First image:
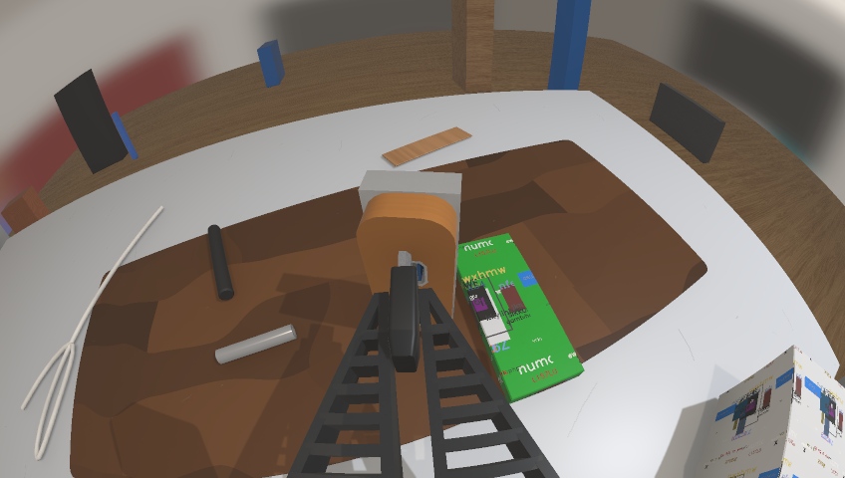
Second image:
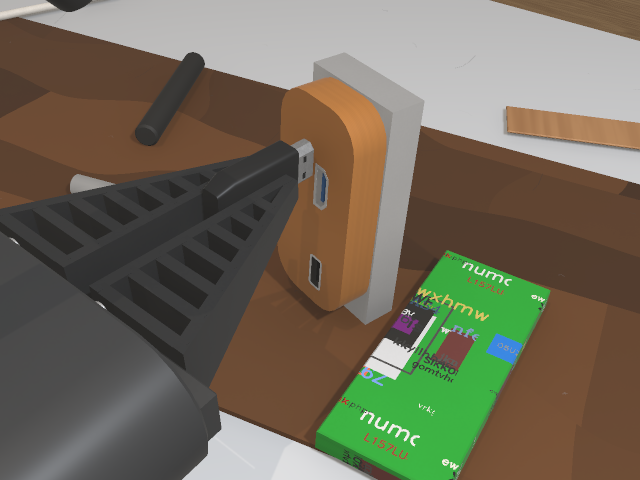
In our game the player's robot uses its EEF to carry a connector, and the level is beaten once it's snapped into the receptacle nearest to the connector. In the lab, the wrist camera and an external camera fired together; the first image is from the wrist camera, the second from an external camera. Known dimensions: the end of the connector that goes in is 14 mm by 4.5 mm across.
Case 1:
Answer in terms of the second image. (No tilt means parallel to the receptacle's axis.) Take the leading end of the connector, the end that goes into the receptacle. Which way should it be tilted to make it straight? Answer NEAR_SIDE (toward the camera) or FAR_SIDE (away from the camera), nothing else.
NEAR_SIDE
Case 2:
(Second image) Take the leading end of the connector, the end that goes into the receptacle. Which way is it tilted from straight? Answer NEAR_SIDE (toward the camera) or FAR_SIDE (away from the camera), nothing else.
FAR_SIDE
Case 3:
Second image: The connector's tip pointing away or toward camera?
away
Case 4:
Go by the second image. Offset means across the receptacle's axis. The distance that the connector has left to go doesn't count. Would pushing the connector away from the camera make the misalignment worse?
No
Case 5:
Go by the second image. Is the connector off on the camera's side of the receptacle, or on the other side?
the camera's side
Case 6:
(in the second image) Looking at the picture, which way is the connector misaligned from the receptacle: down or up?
Up
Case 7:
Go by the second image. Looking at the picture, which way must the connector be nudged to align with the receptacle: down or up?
Down
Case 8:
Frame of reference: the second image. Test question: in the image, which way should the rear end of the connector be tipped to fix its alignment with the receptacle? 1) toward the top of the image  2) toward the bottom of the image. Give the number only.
1
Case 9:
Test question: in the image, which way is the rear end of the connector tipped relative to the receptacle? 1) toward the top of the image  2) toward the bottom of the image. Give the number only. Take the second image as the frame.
2
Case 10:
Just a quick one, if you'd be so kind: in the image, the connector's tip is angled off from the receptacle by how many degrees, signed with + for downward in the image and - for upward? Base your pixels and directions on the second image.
-6°
